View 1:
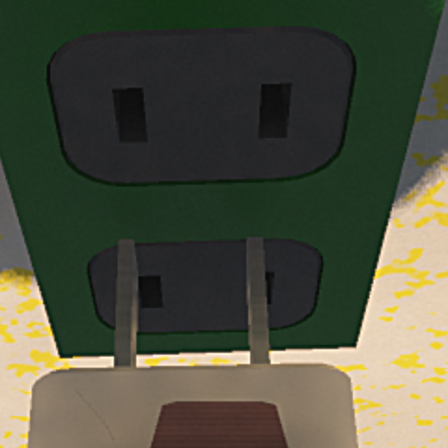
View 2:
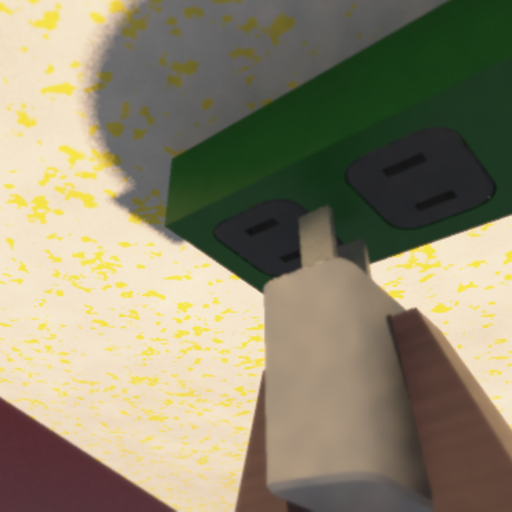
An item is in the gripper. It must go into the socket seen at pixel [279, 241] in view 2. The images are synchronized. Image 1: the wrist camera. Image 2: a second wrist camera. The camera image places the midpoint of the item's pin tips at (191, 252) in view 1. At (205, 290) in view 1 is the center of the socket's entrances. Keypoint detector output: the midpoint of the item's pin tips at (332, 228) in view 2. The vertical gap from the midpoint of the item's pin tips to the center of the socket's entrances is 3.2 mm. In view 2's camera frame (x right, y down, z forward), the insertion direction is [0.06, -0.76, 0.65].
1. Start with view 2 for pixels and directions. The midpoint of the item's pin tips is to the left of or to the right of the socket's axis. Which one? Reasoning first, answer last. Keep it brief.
Leading end at (332, 228), socket at (279, 241)
Gap along the axis ≈ 3.2 mm
Pushed straight in, it lands at (331, 215)
Its miss has a component of 53.6 px right
Scale that way ≈ 4.96 px/mm
Offset = 53.6 / 4.96 = 10.8 mm
Answer: right
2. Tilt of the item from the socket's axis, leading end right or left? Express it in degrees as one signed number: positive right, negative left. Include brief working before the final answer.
Leading end at (332, 228)
30 mm back along its center line: (350, 378)
If it were straight, that would be at (352, 379)
The difference has a component of 1.4 px left
At about 6.43 px/mm, that's 1.4 / 6.43 = 0.2 mm
Its back end leans asin(0.2 / 30) = 0° that way
Answer: 0
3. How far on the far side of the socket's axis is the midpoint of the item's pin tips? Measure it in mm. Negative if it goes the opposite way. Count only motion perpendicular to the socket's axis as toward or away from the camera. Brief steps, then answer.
View 2: leading end at (332, 228), socket at (279, 241)
View 1: leading end at (191, 252), socket at (205, 290)
Let g be the gap along the axis, d the offset away from view 2's camera, and s the offset to the right in view 2
s ≈ 10.8 mm
In view 2 it looks -2.2 mm out along the axis: 0.82 g + 0.57 d - 0.03 s = -2.2
In view 1 it looks -1.3 mm across the axis (right is positive): 0.86 d + 0.51 s = -1.3
Solving: g = 3.2 mm, d = -7.9 mm
Answer: -7.9
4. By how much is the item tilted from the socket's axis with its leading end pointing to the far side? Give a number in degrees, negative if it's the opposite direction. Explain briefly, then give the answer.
If it were straight, the item would be seen about 55° from end-on
It's seen about 54° from end-on
Its back end leans 55 - 54 = 1° to the near side, so its leading end points to the far side
Answer: +1
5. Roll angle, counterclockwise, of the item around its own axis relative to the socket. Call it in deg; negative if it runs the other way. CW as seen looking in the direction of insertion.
0
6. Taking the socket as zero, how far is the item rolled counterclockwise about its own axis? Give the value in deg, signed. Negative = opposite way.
0
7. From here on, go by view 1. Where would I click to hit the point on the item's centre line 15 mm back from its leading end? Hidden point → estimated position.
(193, 389)
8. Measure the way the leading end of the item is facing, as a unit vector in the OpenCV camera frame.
[-0.02, -0.83, 0.56]
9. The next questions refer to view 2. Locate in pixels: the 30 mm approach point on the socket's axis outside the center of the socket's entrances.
(286, 380)
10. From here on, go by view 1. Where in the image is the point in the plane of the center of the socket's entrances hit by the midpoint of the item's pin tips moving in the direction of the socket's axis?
(190, 226)
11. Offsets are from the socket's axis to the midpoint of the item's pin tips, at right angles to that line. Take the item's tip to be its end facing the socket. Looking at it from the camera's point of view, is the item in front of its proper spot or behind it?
front
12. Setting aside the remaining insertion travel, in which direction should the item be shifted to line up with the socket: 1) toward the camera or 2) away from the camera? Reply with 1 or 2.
2
